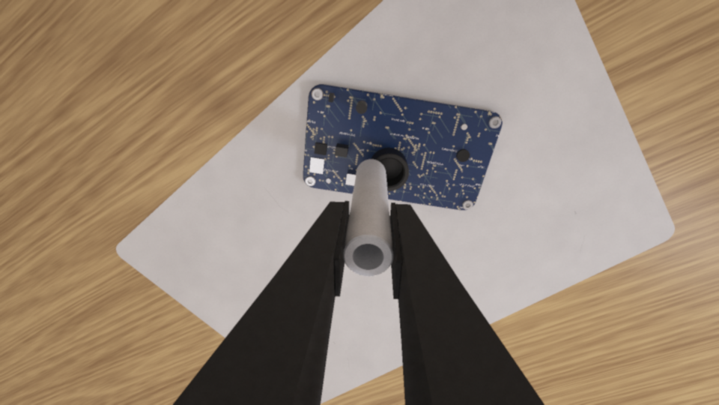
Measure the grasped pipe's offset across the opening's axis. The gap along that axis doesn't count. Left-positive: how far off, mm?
10.6 mm
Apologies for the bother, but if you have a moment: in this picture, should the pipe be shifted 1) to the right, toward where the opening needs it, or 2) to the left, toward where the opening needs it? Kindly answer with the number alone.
1
